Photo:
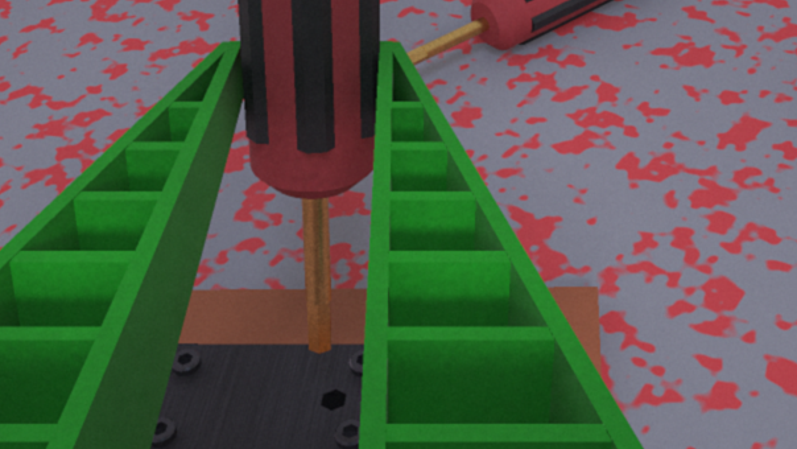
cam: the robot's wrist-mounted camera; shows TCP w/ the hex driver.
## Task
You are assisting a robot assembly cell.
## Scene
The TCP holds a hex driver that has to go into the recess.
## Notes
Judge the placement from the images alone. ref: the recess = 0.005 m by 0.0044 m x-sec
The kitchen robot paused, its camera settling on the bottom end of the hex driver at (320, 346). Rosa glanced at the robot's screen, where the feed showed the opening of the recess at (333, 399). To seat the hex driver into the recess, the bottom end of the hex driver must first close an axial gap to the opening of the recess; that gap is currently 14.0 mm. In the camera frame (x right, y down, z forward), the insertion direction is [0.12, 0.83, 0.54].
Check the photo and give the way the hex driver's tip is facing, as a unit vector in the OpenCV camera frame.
[0.00, 0.91, 0.41]

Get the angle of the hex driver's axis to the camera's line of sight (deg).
53 degrees

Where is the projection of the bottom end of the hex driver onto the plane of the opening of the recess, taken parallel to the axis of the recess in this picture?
(332, 402)

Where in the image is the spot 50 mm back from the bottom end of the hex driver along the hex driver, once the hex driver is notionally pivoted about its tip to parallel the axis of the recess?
(265, 106)

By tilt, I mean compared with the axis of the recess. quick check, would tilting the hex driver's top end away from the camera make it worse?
yes

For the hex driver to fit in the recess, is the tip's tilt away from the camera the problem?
No

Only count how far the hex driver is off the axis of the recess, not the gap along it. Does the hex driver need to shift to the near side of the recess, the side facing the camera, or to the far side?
far

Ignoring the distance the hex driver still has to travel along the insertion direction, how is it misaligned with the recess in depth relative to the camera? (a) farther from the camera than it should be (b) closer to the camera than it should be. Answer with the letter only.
b

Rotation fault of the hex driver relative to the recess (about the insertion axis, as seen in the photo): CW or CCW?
CCW

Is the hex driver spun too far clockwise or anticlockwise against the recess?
anticlockwise

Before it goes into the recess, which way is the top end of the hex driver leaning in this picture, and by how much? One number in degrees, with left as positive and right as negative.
-9°

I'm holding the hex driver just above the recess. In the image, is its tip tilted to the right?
No
